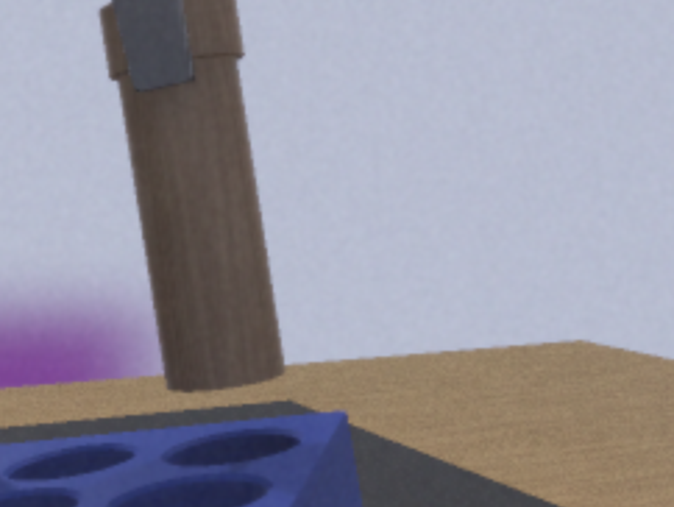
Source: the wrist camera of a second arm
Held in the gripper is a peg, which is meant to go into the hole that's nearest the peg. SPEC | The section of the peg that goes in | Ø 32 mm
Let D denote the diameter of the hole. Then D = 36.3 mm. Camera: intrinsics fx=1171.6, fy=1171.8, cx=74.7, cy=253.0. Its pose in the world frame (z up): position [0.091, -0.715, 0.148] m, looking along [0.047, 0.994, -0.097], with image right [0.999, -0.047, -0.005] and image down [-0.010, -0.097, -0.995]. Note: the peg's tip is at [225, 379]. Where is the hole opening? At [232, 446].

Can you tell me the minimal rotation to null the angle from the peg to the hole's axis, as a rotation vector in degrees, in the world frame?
[0, -1, 0]

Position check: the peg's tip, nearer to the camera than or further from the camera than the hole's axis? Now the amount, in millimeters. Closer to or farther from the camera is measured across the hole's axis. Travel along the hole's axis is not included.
Unclear from this view: probably between 5 mm nearer and 10 mm further. I'd look again from closer, or from another side.

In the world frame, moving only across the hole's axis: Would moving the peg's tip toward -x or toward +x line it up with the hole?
-x

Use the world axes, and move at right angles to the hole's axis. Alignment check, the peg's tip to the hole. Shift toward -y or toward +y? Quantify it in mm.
Can't tell exactly from this view: somewhere between 5 mm -y and 8 mm +y. I'd look again from closer, or from another side.

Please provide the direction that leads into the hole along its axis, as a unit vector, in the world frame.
[0.16, -0.07, -0.98]

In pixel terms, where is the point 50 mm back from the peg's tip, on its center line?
[196, 193]

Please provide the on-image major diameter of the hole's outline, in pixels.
136 px

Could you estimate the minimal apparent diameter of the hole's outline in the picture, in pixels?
30 px

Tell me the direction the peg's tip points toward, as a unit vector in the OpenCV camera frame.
[0.16, 0.99, 0.03]

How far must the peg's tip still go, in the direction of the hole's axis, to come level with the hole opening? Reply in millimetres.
18 mm

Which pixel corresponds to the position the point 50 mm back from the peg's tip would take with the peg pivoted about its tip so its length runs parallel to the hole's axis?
[194, 194]

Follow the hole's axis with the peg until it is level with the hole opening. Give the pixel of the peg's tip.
[236, 445]

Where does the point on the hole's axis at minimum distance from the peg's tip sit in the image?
[220, 379]
